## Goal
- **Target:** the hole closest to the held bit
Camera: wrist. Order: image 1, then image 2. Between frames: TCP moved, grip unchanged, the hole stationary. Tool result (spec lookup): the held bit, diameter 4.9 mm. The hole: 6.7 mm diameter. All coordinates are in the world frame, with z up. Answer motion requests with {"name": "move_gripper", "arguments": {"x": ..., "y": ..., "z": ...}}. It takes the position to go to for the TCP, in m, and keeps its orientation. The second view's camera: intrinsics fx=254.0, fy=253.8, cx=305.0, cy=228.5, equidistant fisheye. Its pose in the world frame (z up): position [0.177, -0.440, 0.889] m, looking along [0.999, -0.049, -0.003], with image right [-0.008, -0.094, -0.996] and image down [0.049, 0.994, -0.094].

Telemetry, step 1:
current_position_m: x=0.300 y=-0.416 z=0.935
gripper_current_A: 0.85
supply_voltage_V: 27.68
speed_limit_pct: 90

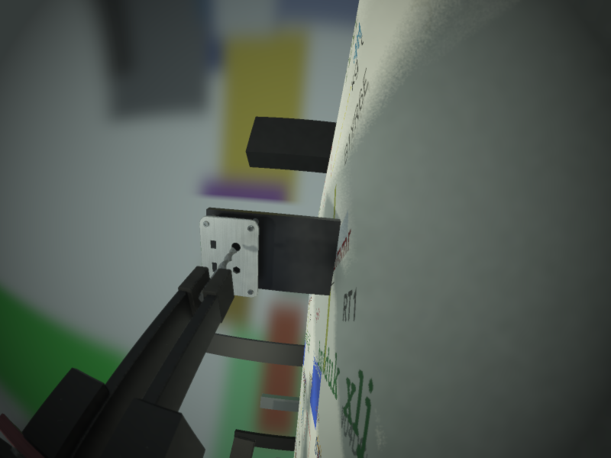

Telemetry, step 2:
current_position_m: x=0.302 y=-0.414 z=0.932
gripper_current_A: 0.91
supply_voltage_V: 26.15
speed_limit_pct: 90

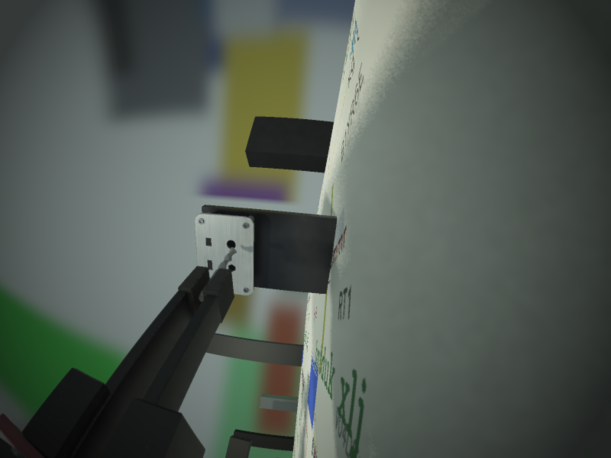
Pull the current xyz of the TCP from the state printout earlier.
x=0.302 y=-0.414 z=0.932
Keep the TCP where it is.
{"name": "move_gripper", "arguments": {"x": 0.302, "y": -0.414, "z": 0.932}}
